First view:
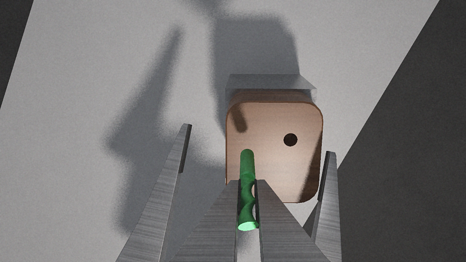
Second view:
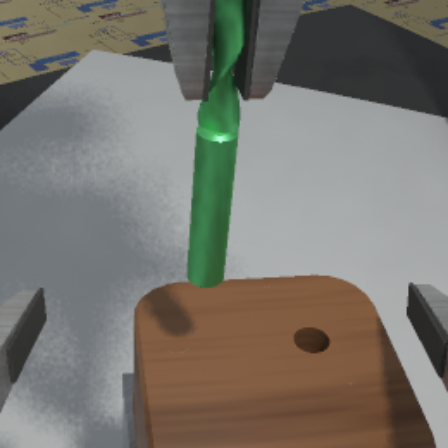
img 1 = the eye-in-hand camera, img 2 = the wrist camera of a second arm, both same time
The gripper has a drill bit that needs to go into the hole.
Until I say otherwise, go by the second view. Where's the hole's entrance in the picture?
(311, 339)
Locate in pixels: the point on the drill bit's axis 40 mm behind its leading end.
(223, 63)
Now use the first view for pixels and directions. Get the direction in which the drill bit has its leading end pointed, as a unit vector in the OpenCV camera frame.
[0.03, -0.27, 0.96]
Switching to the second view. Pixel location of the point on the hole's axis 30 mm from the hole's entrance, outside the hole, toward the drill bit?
(337, 214)
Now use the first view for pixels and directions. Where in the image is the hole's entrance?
(290, 139)
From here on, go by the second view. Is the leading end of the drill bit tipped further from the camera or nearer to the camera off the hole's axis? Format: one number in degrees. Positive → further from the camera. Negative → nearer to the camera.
0
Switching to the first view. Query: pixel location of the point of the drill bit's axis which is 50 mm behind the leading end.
(247, 203)
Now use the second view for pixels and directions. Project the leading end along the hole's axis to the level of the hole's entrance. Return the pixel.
(198, 354)
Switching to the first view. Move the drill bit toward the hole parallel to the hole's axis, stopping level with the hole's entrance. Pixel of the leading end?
(246, 142)
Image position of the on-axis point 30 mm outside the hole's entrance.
(298, 159)
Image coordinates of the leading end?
(247, 154)
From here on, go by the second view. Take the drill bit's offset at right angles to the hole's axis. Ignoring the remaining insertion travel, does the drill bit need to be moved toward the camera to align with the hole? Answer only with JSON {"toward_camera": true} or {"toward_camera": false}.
{"toward_camera": false}
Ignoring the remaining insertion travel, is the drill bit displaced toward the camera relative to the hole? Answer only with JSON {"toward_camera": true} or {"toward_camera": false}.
{"toward_camera": true}
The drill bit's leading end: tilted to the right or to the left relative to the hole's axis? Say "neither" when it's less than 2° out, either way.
neither
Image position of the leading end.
(205, 278)
